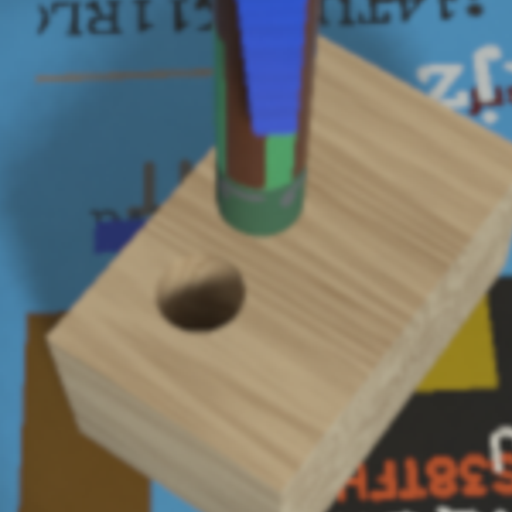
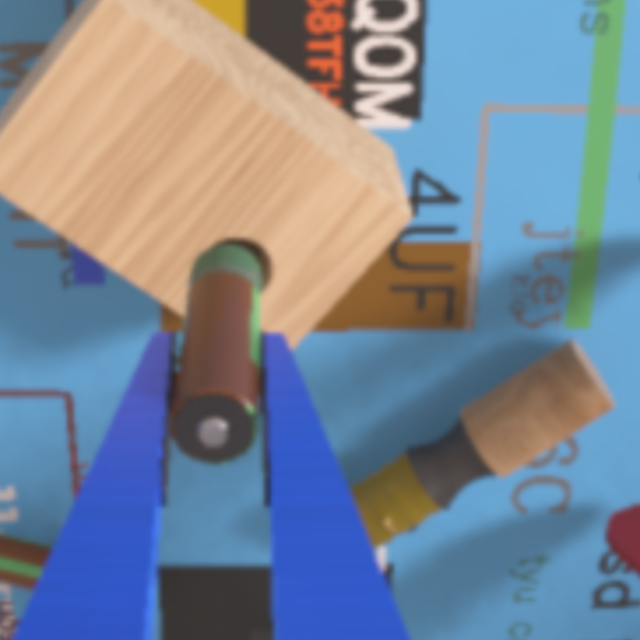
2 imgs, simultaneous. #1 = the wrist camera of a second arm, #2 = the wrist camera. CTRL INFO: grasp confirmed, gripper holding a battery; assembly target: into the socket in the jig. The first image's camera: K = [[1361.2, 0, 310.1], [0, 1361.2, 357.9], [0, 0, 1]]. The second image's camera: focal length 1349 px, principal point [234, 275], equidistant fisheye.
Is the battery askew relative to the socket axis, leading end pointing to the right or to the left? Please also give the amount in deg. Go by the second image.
right, 1°
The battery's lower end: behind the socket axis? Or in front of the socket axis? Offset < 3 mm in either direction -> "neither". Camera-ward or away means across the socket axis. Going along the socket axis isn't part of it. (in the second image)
in front
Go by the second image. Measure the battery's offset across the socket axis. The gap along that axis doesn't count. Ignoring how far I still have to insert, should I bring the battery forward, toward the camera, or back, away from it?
I should bring it back.
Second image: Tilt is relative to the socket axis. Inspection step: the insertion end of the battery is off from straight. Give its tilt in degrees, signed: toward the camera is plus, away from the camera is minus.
-3°
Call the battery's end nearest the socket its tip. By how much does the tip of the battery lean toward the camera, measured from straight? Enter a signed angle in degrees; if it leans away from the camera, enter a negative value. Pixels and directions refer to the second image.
-3°
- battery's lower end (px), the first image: [260, 201]
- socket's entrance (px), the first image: [200, 292]
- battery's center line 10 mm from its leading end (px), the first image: [261, 150]
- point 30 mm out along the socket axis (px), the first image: [182, 161]
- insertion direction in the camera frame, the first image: [-0.01, 0.44, 0.90]
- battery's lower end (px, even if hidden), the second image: [225, 276]
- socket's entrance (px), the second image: [236, 269]
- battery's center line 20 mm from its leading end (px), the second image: [220, 337]
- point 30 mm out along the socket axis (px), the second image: [237, 363]
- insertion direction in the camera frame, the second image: [0.00, -0.45, 0.89]
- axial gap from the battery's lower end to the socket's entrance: 0.019 m
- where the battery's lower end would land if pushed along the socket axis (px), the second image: [226, 223]
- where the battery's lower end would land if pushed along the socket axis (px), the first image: [263, 279]
